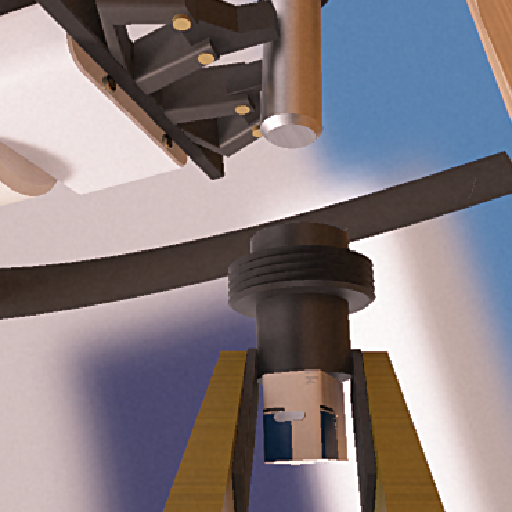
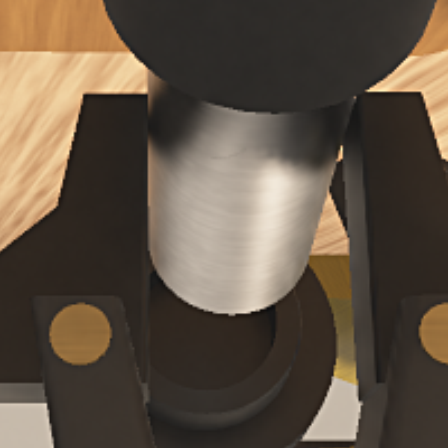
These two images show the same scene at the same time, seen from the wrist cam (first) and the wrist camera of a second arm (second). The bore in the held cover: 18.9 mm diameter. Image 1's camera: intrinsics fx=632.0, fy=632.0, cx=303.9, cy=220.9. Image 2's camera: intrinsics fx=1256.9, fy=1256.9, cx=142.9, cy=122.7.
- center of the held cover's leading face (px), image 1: x=299, y=239
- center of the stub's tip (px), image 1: x=291, y=136
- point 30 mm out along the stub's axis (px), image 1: x=290, y=238
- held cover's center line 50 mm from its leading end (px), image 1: x=307, y=443
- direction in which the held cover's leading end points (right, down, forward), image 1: [-0.04, -0.92, 0.38]
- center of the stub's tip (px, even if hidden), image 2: x=228, y=244
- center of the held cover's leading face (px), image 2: x=204, y=318
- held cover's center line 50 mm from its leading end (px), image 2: x=189, y=408
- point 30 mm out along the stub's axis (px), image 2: x=215, y=333
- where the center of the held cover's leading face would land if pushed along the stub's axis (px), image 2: x=215, y=226
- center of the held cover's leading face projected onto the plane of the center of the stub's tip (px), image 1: x=300, y=138

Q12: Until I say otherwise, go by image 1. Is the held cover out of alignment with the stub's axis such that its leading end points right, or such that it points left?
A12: left

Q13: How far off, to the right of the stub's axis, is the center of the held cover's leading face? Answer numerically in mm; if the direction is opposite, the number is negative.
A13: 2.4

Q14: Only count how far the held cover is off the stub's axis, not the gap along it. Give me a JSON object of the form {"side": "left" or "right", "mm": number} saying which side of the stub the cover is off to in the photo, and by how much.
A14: {"side": "right", "mm": 2.4}

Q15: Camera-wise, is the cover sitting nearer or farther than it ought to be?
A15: farther

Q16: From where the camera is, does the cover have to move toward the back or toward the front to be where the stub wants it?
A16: front
